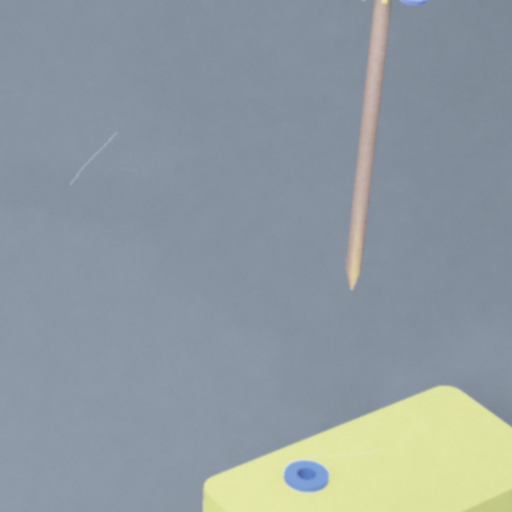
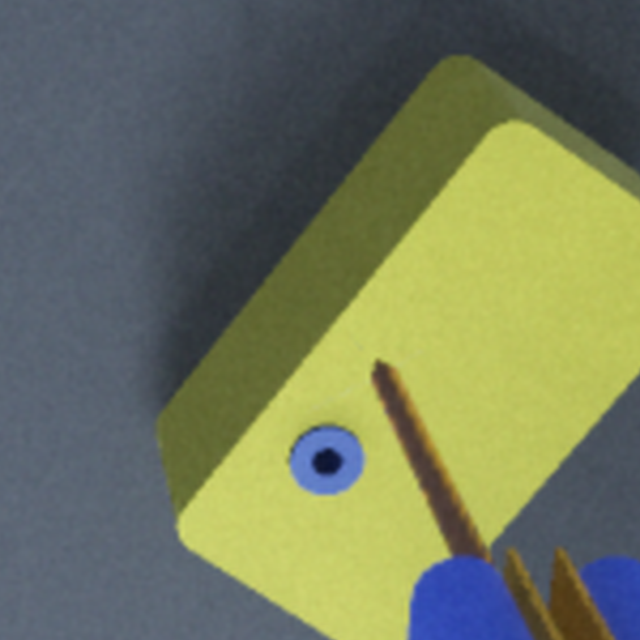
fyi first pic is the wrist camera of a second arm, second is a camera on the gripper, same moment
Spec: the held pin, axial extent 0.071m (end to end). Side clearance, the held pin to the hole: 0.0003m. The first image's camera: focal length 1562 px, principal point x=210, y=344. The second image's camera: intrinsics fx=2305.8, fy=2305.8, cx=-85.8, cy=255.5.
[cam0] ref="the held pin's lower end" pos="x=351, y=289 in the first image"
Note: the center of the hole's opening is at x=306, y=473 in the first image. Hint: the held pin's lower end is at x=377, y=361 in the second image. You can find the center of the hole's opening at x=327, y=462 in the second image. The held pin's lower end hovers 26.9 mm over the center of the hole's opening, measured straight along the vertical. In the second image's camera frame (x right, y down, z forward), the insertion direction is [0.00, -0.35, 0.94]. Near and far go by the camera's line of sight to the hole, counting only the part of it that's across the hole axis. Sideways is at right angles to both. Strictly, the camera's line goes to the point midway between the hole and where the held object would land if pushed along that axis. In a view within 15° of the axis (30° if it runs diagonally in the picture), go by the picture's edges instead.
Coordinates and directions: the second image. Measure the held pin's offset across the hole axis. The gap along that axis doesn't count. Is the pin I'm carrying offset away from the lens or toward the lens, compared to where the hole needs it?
It's offset toward the lens.
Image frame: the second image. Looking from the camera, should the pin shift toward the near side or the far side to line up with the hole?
Far side
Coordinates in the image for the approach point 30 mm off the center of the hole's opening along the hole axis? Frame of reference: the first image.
x=320, y=340
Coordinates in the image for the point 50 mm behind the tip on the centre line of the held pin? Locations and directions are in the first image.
x=378, y=43
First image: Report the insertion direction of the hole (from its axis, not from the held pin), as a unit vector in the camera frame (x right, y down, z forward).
[-0.04, 0.83, 0.55]
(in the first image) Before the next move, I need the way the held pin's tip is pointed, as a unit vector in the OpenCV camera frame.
[-0.04, 0.83, 0.55]
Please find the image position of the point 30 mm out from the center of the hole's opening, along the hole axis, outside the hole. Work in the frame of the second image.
x=375, y=586
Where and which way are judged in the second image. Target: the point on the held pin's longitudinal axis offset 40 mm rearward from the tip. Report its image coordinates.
x=464, y=543
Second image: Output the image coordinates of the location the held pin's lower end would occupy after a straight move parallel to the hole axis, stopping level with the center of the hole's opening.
x=332, y=267
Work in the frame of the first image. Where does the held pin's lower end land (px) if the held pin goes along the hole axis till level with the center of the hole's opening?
x=338, y=403
